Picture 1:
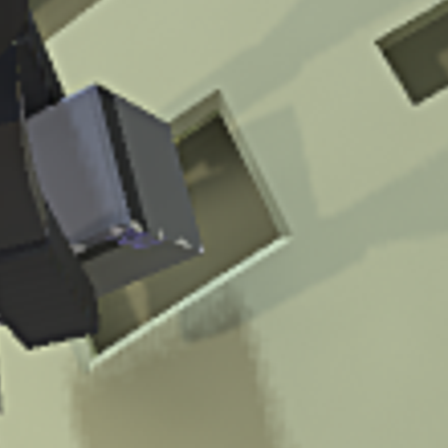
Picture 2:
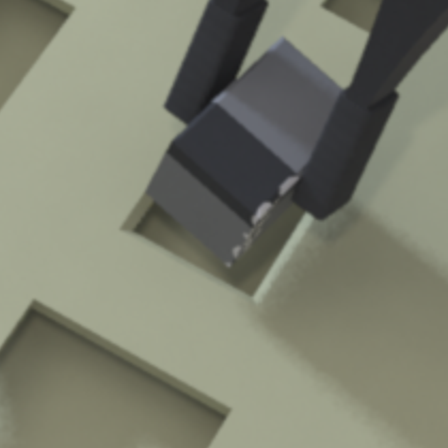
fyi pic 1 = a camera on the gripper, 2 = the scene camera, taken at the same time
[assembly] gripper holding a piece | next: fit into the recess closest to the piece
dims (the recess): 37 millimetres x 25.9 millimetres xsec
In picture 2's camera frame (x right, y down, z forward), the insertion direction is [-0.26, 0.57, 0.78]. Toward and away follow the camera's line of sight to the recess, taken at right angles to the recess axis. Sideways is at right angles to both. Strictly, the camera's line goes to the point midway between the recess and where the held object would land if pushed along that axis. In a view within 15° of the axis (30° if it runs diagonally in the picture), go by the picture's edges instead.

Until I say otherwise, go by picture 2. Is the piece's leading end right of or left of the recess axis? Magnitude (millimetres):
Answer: Left, 0.7 mm

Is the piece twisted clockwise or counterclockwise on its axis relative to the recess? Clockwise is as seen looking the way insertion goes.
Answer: Clockwise

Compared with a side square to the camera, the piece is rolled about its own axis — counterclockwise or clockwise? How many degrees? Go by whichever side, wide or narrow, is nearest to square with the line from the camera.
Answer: Clockwise, 14°

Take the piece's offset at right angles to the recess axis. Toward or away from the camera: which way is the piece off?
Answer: Toward the camera

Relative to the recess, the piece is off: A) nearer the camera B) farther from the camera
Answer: A

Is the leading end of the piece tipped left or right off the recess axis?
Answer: Left

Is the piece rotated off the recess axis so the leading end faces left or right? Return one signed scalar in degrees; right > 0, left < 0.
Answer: -6
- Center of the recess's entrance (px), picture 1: (148, 230)
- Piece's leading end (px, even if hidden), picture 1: (98, 228)
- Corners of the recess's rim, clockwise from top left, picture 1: (38, 228), (212, 104), (277, 234), (87, 358)
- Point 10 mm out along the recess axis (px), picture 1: (113, 213)
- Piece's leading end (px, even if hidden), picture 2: (240, 177)
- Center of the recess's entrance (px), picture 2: (241, 187)
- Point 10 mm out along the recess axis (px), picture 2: (249, 161)
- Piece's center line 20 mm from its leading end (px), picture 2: (268, 129)
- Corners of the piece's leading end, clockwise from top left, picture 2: (150, 194), (252, 96), (327, 162), (227, 263)
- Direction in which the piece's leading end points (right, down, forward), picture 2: [-0.35, 0.52, 0.78]
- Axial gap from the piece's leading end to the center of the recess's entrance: 9.2 mm
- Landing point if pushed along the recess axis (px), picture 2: (232, 201)
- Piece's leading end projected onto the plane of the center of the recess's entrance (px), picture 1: (130, 243)

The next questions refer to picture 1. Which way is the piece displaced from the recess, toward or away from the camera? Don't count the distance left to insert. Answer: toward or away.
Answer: away
